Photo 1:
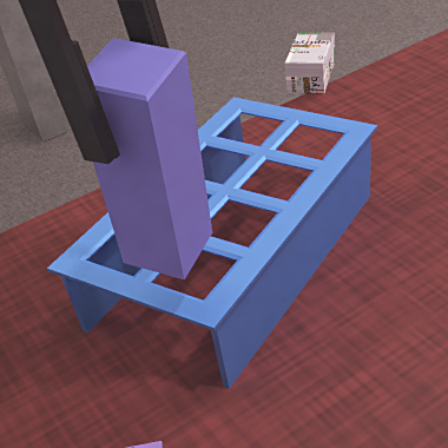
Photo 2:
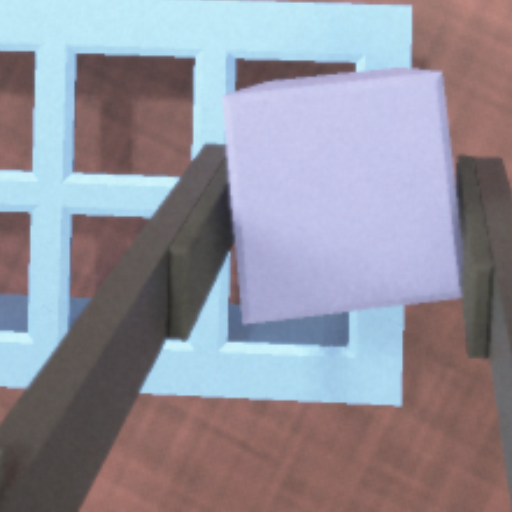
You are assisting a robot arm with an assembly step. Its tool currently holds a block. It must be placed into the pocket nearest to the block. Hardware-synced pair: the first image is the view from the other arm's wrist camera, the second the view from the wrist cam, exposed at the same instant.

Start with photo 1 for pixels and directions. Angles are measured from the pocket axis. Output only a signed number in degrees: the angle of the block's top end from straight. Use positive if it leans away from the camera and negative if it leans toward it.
-7
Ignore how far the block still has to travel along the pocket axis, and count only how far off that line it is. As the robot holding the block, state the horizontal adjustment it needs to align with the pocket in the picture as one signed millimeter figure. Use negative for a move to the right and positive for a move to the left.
-7.9 mm
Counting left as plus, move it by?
-7.9 mm
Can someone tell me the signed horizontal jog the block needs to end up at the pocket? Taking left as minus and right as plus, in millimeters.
+7.9 mm
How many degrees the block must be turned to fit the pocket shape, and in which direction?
8° clockwise
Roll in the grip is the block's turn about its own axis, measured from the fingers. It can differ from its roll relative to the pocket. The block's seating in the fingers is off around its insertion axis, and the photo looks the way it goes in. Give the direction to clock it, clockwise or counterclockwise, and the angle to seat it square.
clockwise, 9°
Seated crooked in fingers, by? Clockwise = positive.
-9°
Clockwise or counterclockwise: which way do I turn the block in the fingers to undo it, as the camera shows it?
clockwise
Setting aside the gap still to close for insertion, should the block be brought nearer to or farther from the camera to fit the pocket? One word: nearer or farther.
farther
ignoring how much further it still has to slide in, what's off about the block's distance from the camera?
it's too close
